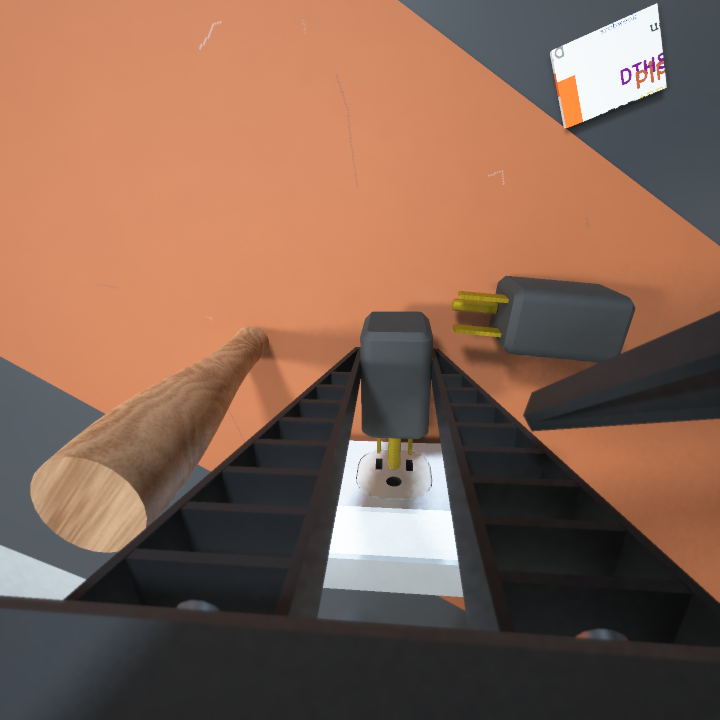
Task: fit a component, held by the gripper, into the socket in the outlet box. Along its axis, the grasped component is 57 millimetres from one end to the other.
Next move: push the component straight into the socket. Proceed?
Yes. It's lined up and straight, so push it straight in.
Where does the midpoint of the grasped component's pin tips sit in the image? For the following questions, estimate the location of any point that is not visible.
(394,457)
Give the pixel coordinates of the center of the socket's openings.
(394,472)
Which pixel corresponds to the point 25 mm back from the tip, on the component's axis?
(395,402)
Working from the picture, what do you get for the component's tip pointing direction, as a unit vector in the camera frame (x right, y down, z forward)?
[0.02, 0.93, 0.37]
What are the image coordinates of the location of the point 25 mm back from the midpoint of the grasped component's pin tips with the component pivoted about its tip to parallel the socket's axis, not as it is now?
(395,402)
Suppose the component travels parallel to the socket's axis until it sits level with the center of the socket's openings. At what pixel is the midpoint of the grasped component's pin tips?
(394,472)
